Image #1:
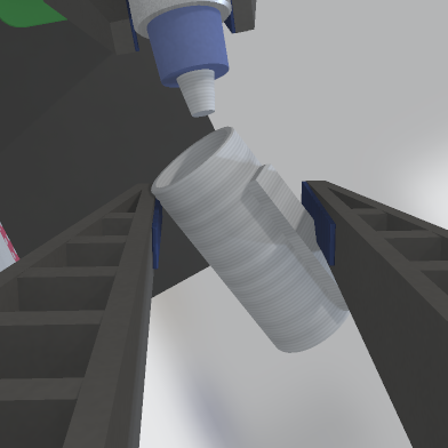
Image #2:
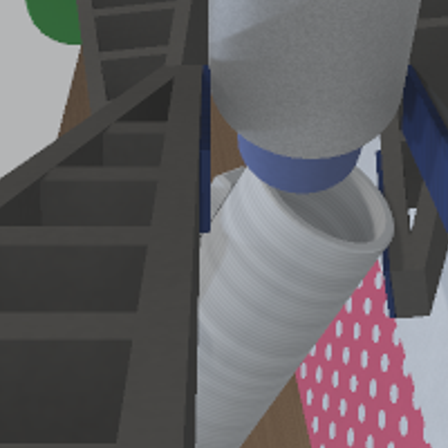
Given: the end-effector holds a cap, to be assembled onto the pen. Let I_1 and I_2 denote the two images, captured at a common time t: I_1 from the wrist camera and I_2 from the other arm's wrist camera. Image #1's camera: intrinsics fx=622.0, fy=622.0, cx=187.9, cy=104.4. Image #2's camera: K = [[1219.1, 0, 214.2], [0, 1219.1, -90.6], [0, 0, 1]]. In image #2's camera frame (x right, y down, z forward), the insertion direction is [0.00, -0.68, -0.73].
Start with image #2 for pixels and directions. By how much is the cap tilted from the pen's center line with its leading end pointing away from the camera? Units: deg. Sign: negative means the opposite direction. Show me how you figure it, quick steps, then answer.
Leading end at [326, 190]
30 mm back along its center line: [207, 363]
If it were straight, that would be at [311, 306]
The difference has a component of 88.3 px closer to the camera
At about 7.56 px/mm, that's 88.3 / 7.56 = 11.7 mm
Its rear end leans asin(11.7 / 30) = 23° that way, so its leading end points farther from the camera
=> 23
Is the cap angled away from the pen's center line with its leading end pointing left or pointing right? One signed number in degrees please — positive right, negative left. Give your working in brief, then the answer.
Leading end at [326, 190]
30 mm back along its center line: [207, 363]
If it were straight, that would be at [311, 306]
The difference has a component of 94.1 px left
At about 7.85 px/mm, that's 94.1 / 7.85 = 12.0 mm
Its rear end leans asin(12.0 / 30) = 24° that way, so its leading end points right
=> 24
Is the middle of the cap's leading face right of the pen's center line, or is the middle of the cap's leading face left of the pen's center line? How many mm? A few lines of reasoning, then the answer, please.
Leading end at [326, 190], pen at [296, 175]
Gap along the axis ≈ 8.0 mm
Pushed straight on, it lands at [331, 153]
Its miss has a component of 32.5 px right
Scale that way ≈ 9.27 px/mm
Offset = 32.5 / 9.27 = 3.5 mm
=> 3.5 mm right
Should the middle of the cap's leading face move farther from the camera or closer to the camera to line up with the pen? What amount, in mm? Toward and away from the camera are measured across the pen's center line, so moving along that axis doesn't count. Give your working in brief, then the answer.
Image #2: leading end at [326, 190], pen at [296, 175]
Image #1: leading end at [191, 158], pen at [203, 113]
Let g be the gap along the axis, d the offset away from image #2's camera, and s the offset to the right in image #2
s ≈ 3.5 mm
In image #2 it looks 1.3 mm out along the axis: 0.51 g - 0.86 d + 0.02 s = 1.3
In image #1 it looks 7.1 mm out along the axis: 0.97 g - 0.22 d + 0.01 s = 7.1
Solving: g = 8.0 mm, d = 3.3 mm
=> 3.3 mm closer
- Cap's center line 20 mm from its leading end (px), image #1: [259, 244]
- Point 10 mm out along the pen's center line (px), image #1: [215, 167]
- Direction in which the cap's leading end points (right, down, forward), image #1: [-0.61, -0.78, -0.14]
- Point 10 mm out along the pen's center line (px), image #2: [291, 220]
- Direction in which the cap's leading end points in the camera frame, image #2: [0.45, -0.80, -0.39]
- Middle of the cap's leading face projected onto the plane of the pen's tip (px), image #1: [182, 114]
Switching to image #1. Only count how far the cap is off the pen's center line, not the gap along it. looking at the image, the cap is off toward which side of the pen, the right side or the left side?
the left side
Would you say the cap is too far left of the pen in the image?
Yes
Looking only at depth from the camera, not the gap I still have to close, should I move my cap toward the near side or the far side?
Toward the far side.
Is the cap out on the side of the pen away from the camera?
No
